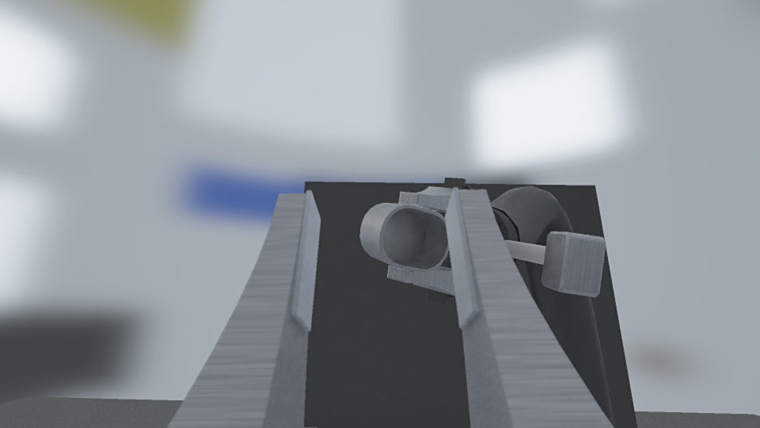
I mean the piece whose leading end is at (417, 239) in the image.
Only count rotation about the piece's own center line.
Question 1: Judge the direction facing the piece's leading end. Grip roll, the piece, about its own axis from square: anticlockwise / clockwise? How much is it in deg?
clockwise, 5.2 degrees
